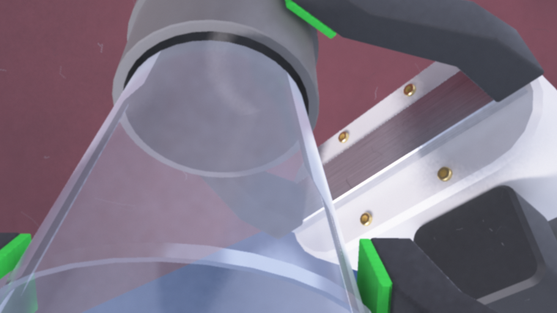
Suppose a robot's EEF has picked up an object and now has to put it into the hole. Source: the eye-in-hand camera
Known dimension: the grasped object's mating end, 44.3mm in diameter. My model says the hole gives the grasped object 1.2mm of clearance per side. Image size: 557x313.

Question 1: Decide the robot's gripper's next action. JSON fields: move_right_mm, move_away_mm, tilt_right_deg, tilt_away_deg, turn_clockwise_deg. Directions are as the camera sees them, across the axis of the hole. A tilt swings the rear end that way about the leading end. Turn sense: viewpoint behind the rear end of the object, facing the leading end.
{"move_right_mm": 0.1, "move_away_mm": 0.6, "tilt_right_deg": 0, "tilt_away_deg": 0, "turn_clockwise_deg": 0}

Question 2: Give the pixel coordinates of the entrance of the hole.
(216, 111)

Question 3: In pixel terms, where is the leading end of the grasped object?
(215, 116)

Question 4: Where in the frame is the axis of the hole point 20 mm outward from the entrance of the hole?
(209, 170)

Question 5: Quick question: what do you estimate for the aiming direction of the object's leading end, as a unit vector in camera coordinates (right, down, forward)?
[0.01, -0.71, 0.71]

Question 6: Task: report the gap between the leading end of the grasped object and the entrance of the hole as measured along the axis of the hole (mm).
3 mm

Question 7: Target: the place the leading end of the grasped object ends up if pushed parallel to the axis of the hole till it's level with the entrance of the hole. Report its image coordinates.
(216, 109)

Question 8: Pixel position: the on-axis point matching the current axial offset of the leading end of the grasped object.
(215, 118)

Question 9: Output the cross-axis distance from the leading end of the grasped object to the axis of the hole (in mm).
1 mm
